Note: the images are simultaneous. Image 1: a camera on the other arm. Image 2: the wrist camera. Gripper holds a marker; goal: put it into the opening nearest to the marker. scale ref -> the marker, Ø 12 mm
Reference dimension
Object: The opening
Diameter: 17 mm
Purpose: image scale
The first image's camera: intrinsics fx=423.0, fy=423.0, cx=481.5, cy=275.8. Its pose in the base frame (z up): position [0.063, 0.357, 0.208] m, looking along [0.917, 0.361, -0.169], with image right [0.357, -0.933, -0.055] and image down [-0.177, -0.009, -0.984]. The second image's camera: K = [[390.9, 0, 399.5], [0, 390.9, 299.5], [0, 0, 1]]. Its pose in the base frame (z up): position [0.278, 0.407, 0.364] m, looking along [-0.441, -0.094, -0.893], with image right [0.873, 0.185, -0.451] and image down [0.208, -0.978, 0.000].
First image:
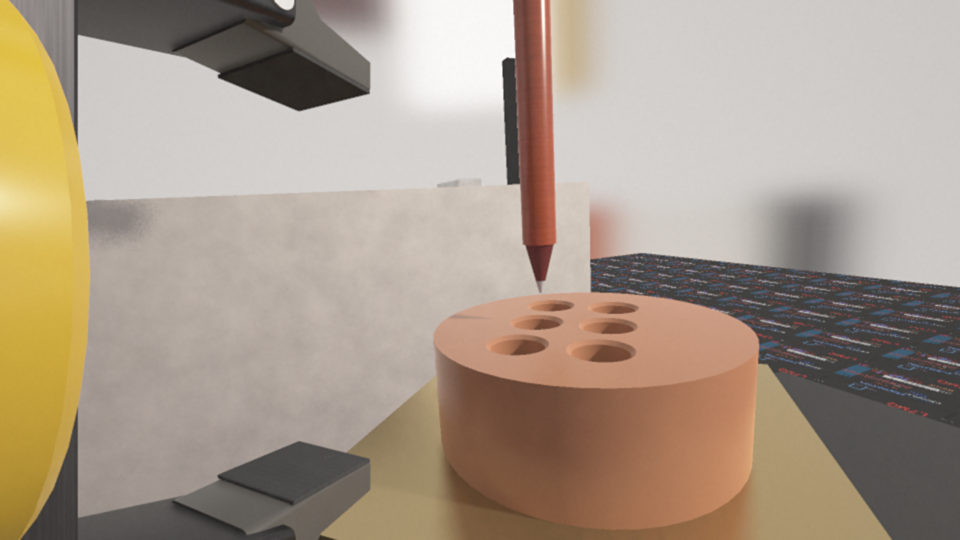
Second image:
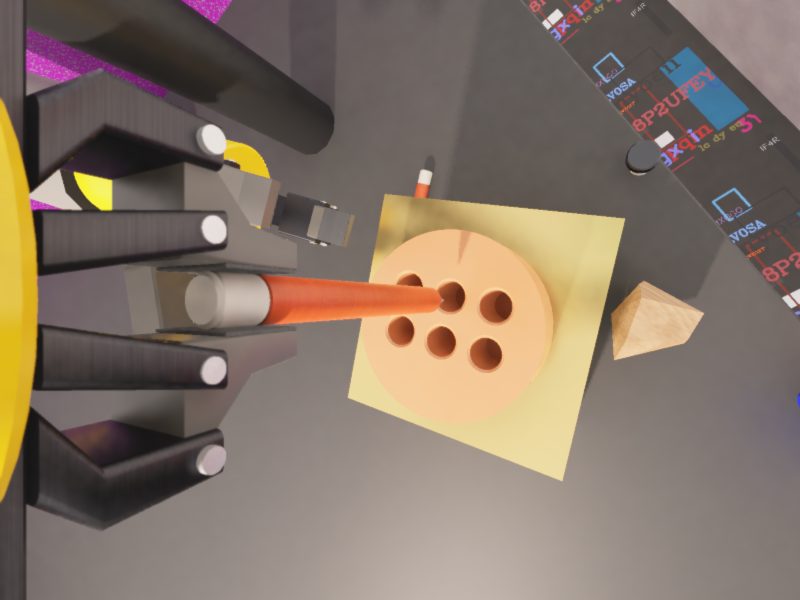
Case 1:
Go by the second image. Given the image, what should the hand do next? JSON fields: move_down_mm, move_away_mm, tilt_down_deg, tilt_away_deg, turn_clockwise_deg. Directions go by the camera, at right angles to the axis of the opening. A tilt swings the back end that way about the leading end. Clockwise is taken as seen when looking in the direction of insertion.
{"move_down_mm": -1.9, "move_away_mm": 0.1, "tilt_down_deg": 0, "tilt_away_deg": 0, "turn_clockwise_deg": 0}
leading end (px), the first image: (541, 292)
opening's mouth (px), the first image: (536, 321)
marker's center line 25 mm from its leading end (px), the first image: (538, 222)
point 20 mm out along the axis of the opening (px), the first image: (534, 267)
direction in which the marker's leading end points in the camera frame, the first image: [0.06, 0.98, 0.17]
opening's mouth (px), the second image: (449, 296)
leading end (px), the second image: (442, 300)
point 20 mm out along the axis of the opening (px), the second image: (435, 296)
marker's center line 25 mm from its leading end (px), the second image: (422, 300)
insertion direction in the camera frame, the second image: [0.45, 0.00, 0.89]
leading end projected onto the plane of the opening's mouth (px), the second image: (449, 300)
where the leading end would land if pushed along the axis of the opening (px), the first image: (541, 321)
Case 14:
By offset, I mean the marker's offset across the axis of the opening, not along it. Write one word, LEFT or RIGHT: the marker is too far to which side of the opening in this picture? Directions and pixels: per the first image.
RIGHT
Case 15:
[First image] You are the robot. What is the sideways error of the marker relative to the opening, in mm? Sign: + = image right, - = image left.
+1.9 mm
